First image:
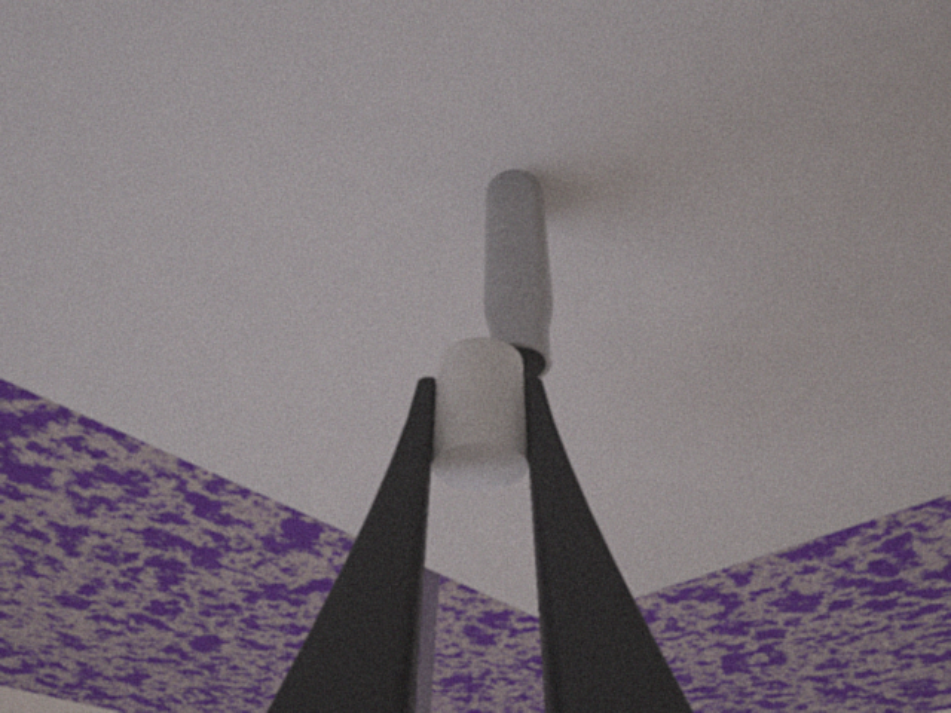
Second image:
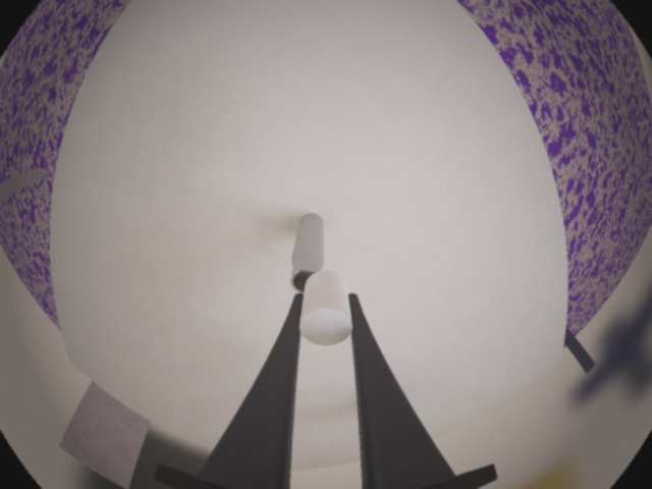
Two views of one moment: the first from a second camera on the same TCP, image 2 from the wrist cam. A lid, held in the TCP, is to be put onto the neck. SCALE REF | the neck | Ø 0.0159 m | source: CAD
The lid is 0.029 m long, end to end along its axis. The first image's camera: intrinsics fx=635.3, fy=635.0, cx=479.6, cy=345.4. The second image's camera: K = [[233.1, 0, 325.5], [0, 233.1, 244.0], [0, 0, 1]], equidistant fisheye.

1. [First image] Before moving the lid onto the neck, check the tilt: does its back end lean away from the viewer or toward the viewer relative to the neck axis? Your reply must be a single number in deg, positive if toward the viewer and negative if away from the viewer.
-4
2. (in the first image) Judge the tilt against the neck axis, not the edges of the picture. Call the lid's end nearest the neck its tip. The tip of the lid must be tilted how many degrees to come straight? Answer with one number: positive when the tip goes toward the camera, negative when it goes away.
-4°
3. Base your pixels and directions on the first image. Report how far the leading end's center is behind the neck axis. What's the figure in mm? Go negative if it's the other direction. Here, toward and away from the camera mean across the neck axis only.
-2.6
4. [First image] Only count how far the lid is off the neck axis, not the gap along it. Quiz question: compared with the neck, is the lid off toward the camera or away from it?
Toward it
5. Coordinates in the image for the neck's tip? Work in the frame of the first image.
(520, 364)
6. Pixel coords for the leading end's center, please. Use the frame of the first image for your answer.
(480, 364)
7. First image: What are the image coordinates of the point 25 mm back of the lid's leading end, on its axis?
(480, 451)
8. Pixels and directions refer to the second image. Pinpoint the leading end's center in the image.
(326, 288)
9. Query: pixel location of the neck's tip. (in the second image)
(305, 282)
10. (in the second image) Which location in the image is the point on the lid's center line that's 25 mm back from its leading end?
(326, 321)
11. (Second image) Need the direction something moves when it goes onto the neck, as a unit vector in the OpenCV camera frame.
[-0.02, -0.45, 0.89]
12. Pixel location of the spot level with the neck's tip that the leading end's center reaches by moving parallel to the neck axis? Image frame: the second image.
(325, 285)
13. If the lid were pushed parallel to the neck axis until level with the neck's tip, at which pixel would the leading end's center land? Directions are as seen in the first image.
(480, 358)
